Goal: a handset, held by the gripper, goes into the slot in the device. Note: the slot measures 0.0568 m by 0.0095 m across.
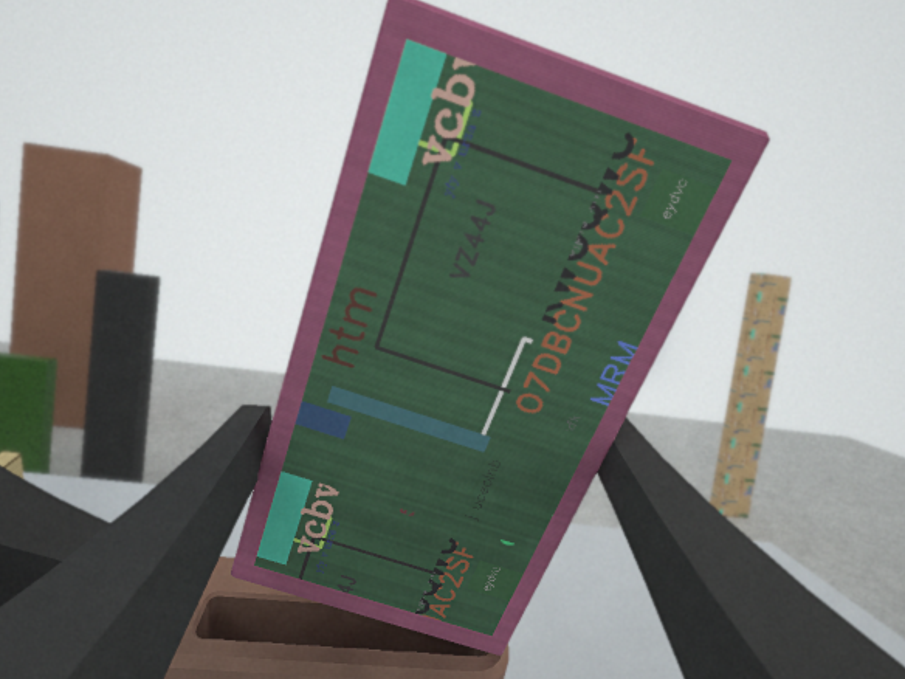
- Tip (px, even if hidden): (370, 602)
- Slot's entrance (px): (346, 623)
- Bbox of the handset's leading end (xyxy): [233, 552, 497, 654]
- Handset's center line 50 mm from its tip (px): (454, 389)
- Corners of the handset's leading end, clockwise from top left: (246, 552), (495, 626), (497, 654), (233, 576)
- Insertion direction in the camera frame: [-0.14, 0.93, 0.33]
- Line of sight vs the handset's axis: 43 degrees
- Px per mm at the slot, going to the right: 5.0
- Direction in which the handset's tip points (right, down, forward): [-0.32, 0.90, 0.30]
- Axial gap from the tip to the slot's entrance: 5.1 mm
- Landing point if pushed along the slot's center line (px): (367, 621)
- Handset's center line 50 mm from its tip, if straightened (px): (401, 378)

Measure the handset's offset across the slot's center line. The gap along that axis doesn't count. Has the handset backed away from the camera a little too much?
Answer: Yes

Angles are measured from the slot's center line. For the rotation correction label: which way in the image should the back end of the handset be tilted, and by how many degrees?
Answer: Left, 11°

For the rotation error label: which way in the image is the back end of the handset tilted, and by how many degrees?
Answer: Right, 11°

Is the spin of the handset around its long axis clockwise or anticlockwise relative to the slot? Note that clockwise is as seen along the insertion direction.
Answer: Clockwise

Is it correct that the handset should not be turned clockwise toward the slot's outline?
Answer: Yes

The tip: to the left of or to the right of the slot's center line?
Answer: Right

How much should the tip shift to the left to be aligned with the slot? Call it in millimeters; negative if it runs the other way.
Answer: 4.2

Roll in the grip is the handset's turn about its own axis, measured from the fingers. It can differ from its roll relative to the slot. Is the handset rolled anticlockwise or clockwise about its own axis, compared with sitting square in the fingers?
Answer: Clockwise
